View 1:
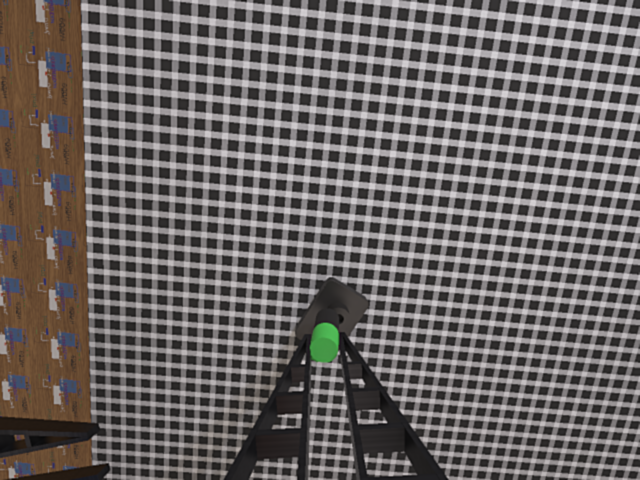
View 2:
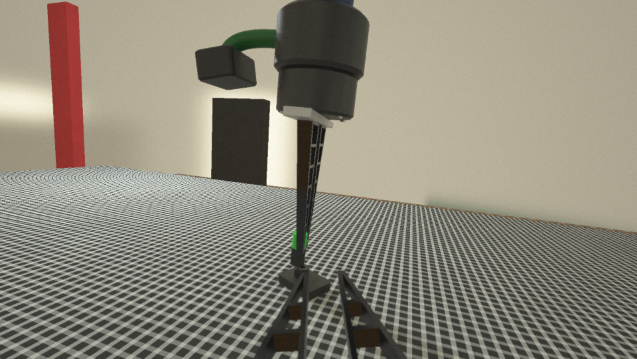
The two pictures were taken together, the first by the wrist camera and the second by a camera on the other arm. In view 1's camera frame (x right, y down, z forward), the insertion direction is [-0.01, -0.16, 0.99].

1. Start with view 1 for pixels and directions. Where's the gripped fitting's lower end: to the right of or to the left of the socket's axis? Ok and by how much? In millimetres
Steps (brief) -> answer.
Leading end at (327,314), socket at (338,319)
Gap along the axis ≈ 0.4 mm
Pushed straight in, it lands at (327,313)
Its miss has a component of 9.6 px to the left
Scale that way ≈ 1.77 px/mm
Offset = 9.6 / 1.77 = 5.4 mm
=> left, 5.4 mm
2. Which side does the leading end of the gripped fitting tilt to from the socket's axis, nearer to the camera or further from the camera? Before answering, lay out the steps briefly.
Leading end at (327,314)
30 mm back along its center line: (324,344)
If it were straight, that would be at (330,340)
The difference has a component of 3.4 px further from the camera
At about 2.02 px/mm, that's 3.4 / 2.02 = 1.7 mm
Its rear end leans asin(1.7 / 30) = 3° that way, so its leading end points nearer to the camera
=> nearer
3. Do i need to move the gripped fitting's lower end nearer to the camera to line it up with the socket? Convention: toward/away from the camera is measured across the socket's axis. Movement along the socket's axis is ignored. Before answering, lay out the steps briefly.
View 1: leading end at (327,314), socket at (338,319)
View 2: leading end at (296,268), socket at (301,266)
Let g be the gap along the axis, d the offset away from view 1's camera, and s the offset to the right in view 1
s ≈ -5.4 mm
In view 1 it looks -3.7 mm out along the axis: 0.42 g + 0.91 d + 0.03 s = -3.7
In view 2 it looks -1.7 mm out along the axis: 0.91 g - 0.05 d + 0.42 s = -1.7
Solving: g = 0.4 mm, d = -4.1 mm
=> no
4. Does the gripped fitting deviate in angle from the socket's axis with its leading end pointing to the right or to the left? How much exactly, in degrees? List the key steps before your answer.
Leading end at (327,314)
30 mm back along its center line: (324,344)
If it were straight, that would be at (330,340)
The difference has a component of 6.3 px to the left
At about 2.16 px/mm, that's 6.3 / 2.16 = 2.9 mm
Its rear end leans asin(2.9 / 30) = 6° that way, so its leading end points to the right
=> right, 6°
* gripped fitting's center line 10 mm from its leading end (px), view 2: (297,258)
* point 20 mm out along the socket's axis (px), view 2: (303,245)
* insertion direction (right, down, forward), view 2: [-0.07, 0.99, 0.14]
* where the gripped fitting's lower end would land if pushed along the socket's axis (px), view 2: (296,269)
